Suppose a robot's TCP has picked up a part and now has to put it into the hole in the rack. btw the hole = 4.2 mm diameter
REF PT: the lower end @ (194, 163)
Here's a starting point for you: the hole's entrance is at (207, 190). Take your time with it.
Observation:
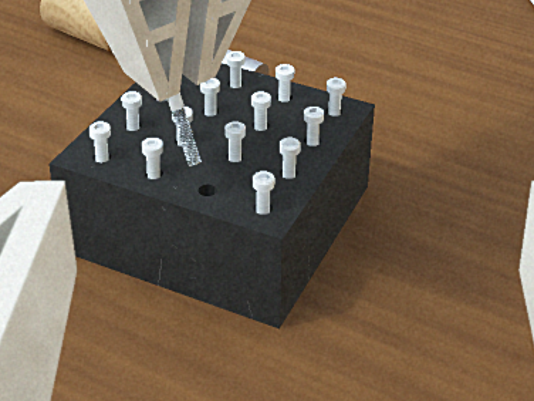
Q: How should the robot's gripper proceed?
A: Tilt the part's tail end 16° right and 24° to the near side, pivoting on its lower end. Move the part 2.6 mm right and 2.0 mm to the far side. Then guide it straight in.
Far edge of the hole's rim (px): (207, 184)
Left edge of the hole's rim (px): (198, 190)
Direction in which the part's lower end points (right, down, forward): [0.27, 0.95, 0.17]
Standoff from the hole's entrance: 9.2 mm
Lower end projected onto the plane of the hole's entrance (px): (195, 196)
